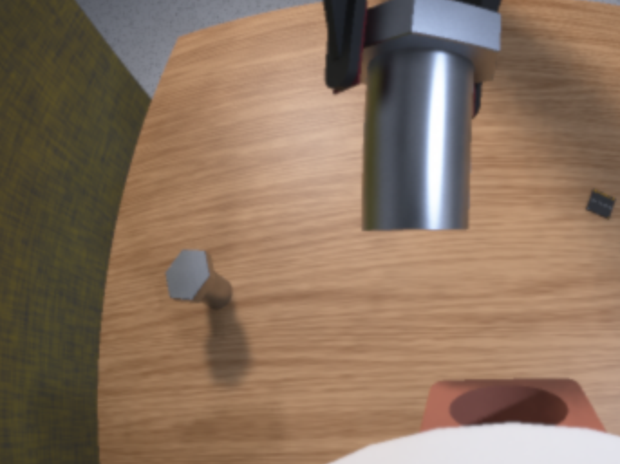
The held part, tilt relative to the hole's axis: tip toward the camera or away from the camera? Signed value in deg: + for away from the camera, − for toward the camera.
-2.7
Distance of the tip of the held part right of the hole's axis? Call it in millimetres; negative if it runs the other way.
-23.8
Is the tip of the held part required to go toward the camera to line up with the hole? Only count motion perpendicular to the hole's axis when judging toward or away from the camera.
Yes
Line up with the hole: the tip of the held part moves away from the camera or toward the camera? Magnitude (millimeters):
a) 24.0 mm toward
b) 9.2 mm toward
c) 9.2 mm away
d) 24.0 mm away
a
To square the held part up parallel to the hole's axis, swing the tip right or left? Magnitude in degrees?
Right, 1.4°
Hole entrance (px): [508, 407]
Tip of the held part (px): [415, 229]
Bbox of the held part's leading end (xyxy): [361, 228, 468, 231]
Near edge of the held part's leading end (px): [409, 229]
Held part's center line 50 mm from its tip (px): [421, 62]
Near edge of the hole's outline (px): [516, 435]
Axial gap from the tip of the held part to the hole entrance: 43.9 mm
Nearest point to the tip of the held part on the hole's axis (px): [509, 231]
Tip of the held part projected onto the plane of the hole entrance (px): [421, 377]
